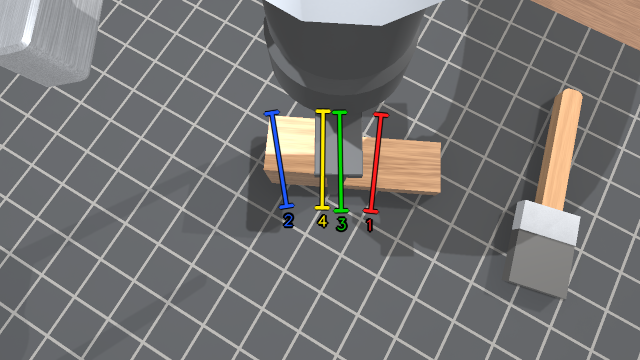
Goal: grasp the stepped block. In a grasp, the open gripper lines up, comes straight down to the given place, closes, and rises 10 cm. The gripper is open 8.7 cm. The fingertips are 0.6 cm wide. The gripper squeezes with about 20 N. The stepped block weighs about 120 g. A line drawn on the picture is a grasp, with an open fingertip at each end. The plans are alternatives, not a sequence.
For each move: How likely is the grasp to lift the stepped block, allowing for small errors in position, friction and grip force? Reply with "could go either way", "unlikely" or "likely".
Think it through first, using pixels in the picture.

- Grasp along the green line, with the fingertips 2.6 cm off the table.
Open fingertips: [339, 112] and [341, 210]
Way in: clear.
The fingers overlap it by 2.2 cm from their tips.
Width at the pads: 4.5 cm
Once gripped, the pads press on it head-on.
Weight: about 120 g
Center of mass: [332, 157], 0.7 cm horizontally from the middle of where it's gripped
The pads can hold that.
Answer: likely

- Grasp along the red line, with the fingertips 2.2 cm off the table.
Open fingertips: [370, 211] and [381, 114]
Way in: clear.
Between the pads: nothing. They close 0.8 cm short of it.
Answer: unlikely
